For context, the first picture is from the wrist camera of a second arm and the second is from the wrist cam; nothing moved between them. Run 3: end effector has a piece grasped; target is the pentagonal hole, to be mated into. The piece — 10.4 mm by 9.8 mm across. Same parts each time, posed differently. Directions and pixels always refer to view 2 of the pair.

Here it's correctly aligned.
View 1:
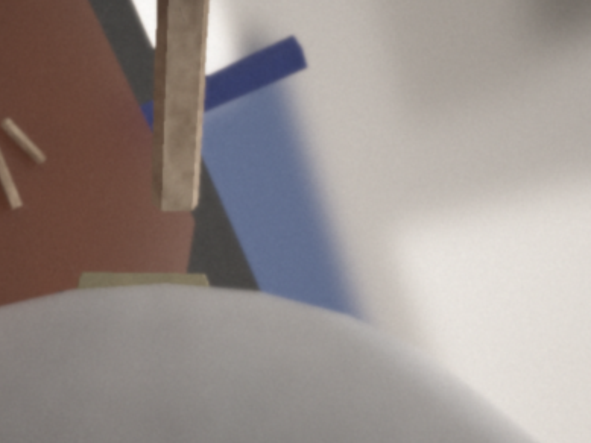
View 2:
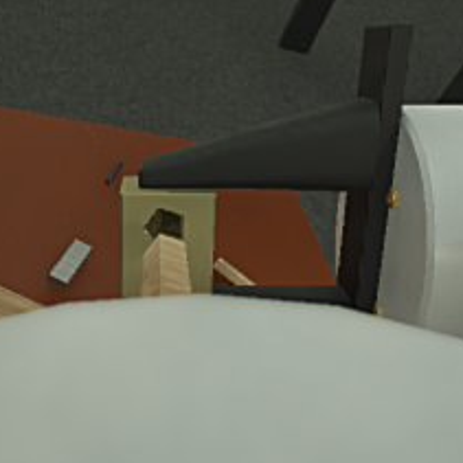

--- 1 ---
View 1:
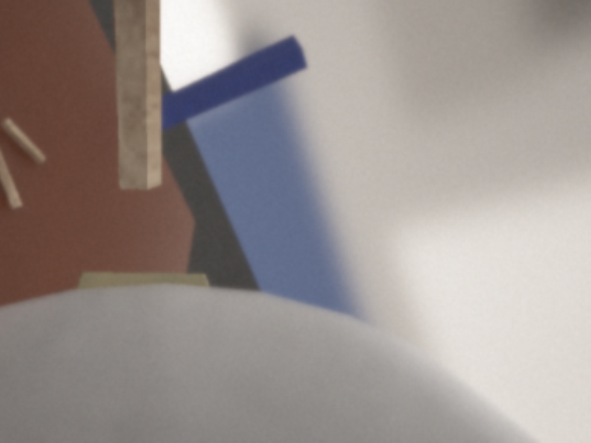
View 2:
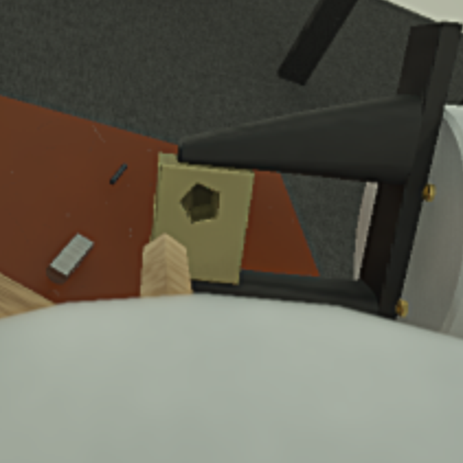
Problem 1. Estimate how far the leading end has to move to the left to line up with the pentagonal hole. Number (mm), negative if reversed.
-10.5
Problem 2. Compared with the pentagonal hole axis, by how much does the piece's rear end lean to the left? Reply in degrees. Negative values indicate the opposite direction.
0
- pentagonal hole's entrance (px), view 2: (201, 203)
